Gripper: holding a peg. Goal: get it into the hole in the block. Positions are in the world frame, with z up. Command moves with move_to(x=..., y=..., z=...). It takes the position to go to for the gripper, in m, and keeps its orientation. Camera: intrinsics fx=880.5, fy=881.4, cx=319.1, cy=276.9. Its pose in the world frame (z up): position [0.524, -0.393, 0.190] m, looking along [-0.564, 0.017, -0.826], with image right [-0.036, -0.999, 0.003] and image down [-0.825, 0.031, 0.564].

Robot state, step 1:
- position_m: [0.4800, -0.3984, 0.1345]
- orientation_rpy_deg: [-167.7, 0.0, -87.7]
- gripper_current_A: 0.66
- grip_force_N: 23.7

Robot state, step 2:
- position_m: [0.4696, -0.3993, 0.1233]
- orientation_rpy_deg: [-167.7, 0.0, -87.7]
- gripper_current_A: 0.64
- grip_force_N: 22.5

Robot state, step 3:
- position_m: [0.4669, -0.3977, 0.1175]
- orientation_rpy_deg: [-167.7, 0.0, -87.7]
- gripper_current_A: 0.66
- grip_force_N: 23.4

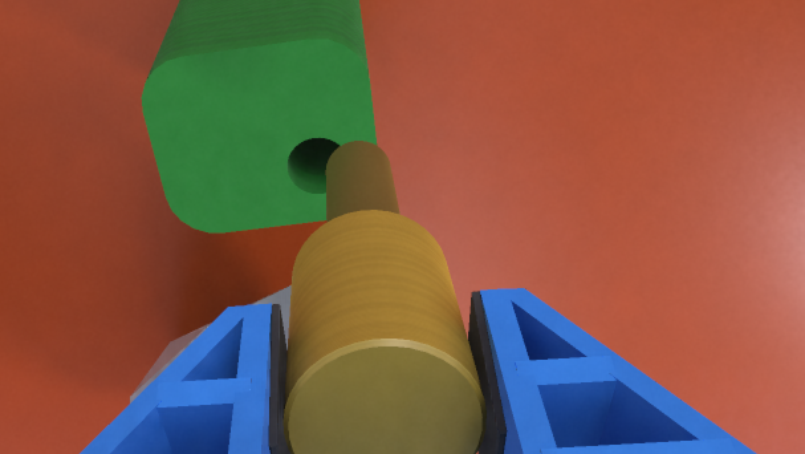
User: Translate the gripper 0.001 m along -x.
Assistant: move_to(x=0.4659, y=-0.3977, z=0.1175)
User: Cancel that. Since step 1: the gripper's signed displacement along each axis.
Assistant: [-0.0131, 0.0007, -0.0170]
